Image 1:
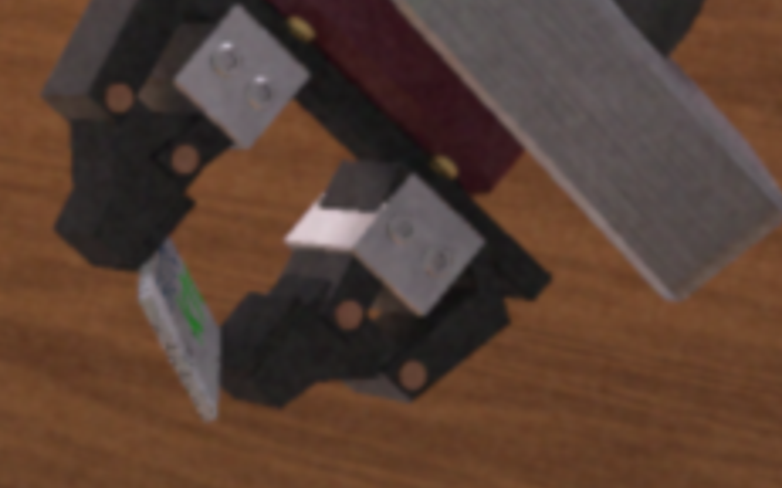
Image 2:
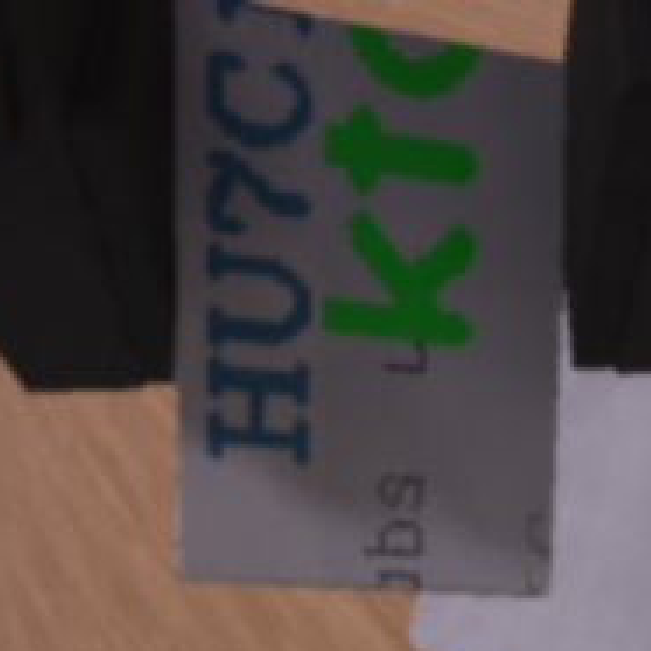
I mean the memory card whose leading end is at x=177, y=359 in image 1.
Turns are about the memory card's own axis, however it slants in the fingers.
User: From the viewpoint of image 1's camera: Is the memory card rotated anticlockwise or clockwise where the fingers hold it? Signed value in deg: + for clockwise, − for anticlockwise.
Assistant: 17.9
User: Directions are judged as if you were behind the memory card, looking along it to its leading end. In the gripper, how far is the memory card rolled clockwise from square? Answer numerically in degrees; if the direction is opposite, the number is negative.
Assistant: -17.9
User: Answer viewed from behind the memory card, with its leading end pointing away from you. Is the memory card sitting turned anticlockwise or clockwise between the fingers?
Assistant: Anticlockwise
